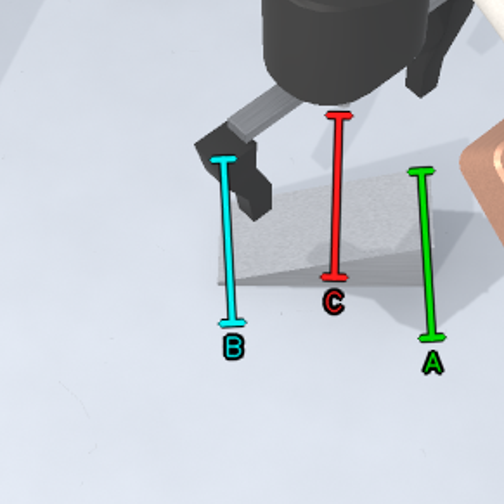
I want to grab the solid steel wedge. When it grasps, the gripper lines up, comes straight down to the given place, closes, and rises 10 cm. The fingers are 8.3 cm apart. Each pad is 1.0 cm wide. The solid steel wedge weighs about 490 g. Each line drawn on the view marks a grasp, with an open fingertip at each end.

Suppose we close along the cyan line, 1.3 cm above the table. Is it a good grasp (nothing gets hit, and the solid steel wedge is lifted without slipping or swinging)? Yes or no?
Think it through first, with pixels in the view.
Open fingertips: (223, 159) and (232, 323)
Way in: clear.
Between the pads: nothing. They close 0.7 cm short of it.
Answer: No
